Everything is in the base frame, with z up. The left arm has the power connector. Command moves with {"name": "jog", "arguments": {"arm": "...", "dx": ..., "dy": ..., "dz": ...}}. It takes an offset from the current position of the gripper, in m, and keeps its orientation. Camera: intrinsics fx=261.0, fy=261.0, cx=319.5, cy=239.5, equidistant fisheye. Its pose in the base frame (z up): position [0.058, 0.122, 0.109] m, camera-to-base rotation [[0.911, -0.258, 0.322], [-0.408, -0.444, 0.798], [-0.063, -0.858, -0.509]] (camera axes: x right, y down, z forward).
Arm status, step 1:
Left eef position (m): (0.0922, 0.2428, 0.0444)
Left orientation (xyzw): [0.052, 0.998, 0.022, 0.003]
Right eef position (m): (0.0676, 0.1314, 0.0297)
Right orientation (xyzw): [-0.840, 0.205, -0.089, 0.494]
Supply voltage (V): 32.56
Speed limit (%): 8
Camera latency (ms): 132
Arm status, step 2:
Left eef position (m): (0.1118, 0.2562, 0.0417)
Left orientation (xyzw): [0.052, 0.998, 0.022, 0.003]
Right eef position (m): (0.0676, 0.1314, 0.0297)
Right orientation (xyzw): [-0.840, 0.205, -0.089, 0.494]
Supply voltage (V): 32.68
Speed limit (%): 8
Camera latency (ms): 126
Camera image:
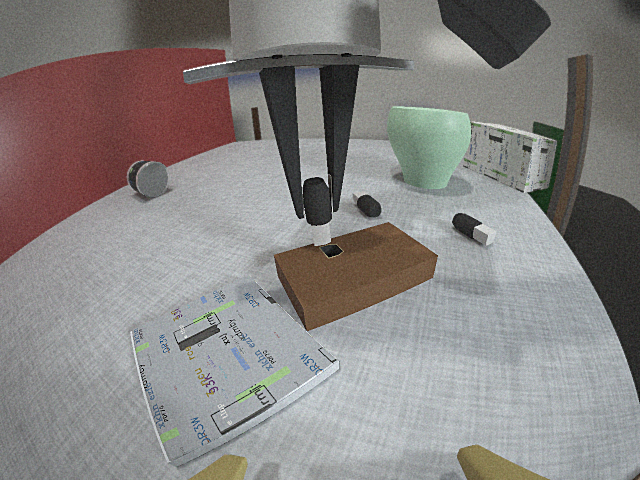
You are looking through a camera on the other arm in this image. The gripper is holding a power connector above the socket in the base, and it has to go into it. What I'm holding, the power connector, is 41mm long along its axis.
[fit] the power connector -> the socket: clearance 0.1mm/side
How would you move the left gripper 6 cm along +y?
{"name": "jog", "arguments": {"arm": "left", "dx": 0.0000, "dy": 0.0600, "dz": 0.0000}}
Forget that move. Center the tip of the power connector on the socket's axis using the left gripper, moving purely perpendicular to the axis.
{"name": "jog", "arguments": {"arm": "left", "dx": 0.0027, "dy": -0.0081, "dz": 0.0000}}
